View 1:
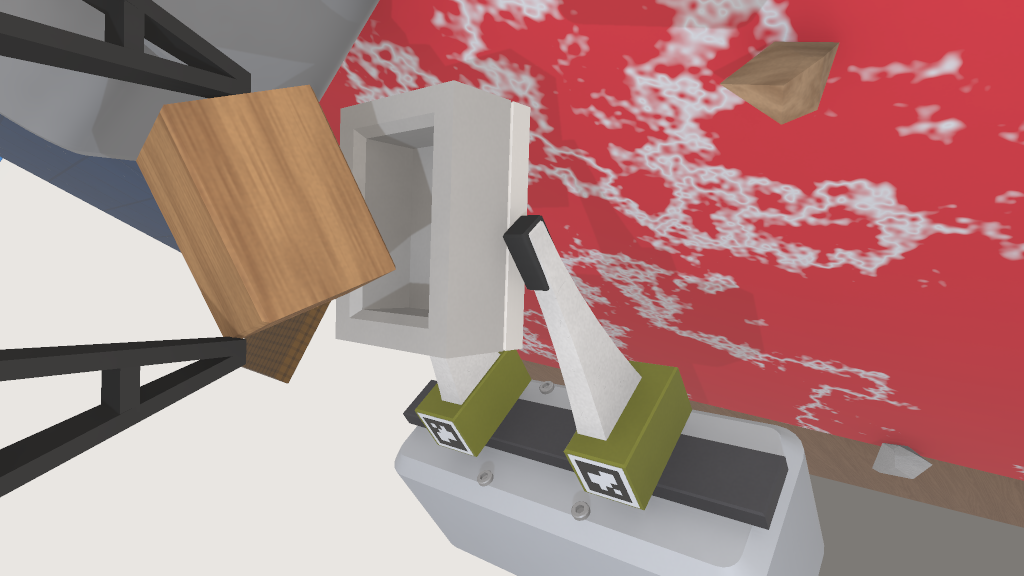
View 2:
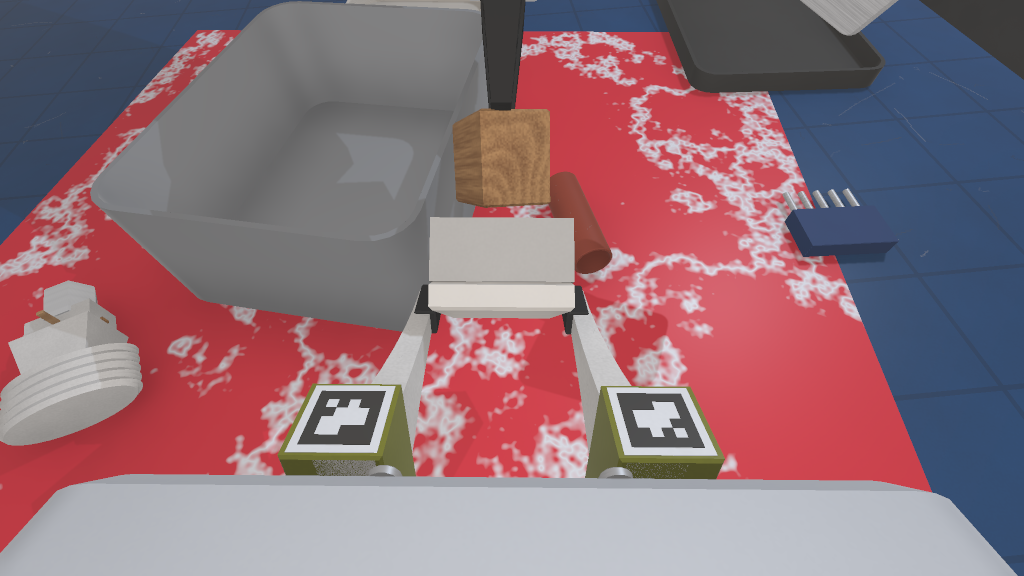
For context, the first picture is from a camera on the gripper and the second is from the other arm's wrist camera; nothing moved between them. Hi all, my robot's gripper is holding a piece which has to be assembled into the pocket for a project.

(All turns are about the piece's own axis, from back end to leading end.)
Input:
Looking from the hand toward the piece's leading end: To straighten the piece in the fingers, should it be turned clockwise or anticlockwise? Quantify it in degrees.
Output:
17° clockwise
